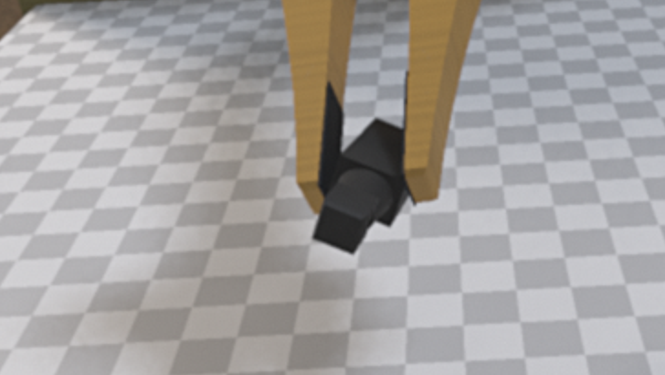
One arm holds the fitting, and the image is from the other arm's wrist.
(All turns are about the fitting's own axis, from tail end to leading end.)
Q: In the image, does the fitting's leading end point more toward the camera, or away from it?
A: toward
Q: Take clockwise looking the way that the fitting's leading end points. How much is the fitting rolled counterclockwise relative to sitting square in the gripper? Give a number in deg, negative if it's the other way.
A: 29
